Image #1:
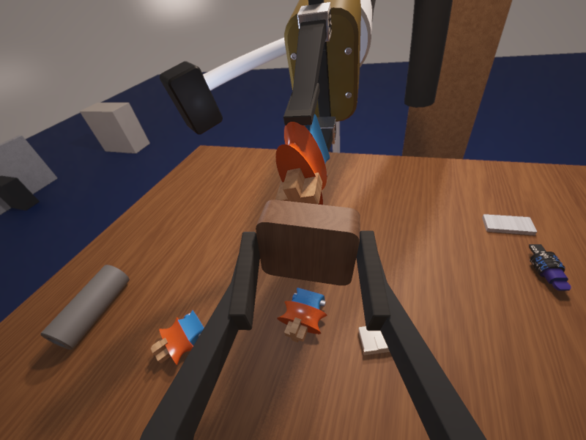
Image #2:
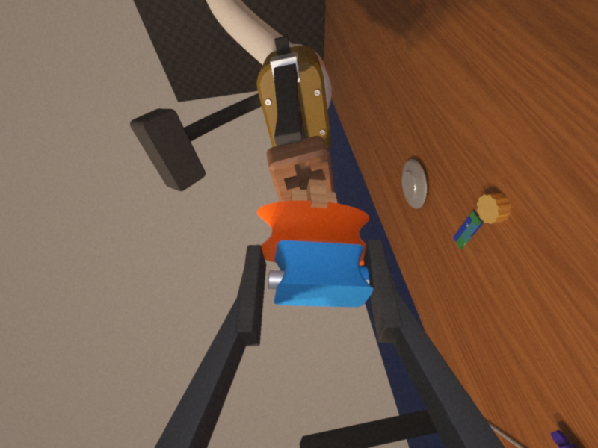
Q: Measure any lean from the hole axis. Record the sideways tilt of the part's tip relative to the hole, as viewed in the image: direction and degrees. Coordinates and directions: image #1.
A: Right, 2°

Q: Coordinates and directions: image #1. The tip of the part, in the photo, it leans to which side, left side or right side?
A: right

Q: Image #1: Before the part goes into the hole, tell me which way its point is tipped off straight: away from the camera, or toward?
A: Away

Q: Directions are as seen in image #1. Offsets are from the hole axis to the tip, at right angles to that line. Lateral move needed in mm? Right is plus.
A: 5.2 mm

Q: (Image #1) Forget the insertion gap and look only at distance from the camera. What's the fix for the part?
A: Move it toward the camera.

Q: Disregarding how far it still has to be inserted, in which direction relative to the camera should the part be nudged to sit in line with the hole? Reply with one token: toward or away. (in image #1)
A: toward

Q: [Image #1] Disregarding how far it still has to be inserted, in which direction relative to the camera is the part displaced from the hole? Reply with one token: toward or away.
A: away
